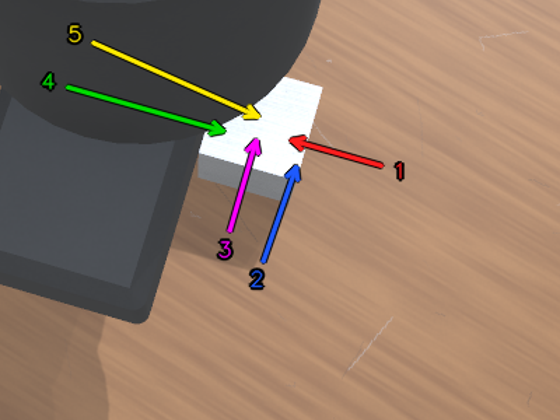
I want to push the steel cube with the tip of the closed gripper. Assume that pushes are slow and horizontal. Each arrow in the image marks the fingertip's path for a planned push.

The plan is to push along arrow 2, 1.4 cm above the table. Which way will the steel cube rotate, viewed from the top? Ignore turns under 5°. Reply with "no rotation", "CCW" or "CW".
CCW

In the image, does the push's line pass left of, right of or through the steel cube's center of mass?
Right of it

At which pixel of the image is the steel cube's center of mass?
(258, 133)

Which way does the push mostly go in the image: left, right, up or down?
up

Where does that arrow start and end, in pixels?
From (263, 261) to (296, 167)
